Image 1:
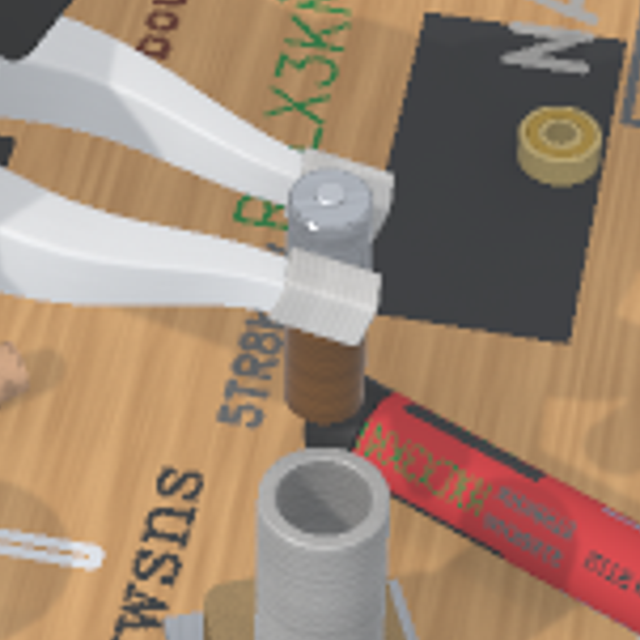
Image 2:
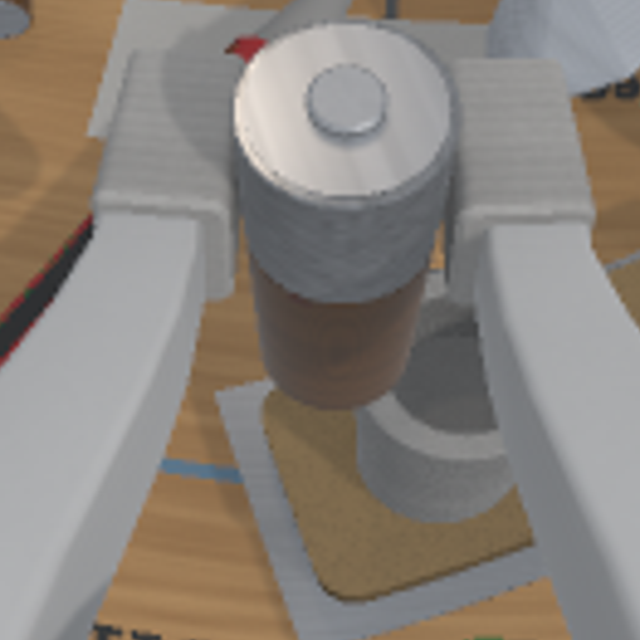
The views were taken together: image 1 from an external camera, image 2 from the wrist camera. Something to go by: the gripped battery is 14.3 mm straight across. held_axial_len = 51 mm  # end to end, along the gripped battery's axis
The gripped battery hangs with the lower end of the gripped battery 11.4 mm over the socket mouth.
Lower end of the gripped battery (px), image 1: (323, 393)
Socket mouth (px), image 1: (324, 496)
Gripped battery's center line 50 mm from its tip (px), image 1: (330, 197)
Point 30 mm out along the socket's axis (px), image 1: (328, 379)
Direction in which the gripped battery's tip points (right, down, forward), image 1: [0.03, 0.72, 0.69]
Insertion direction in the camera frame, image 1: [0.02, 0.74, 0.67]
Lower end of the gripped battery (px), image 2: (335, 345)
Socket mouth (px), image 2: (466, 359)
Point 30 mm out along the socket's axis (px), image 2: (493, 262)
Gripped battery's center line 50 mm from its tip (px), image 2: (346, 106)
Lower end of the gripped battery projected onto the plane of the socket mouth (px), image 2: (336, 376)
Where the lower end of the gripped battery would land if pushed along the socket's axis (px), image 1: (322, 437)
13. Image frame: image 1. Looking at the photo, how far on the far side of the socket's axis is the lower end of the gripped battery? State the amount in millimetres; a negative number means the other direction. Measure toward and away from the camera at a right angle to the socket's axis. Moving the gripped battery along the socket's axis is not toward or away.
13.6
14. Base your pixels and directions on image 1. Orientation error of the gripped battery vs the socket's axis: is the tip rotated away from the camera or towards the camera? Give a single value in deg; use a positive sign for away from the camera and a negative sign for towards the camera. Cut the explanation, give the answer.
2
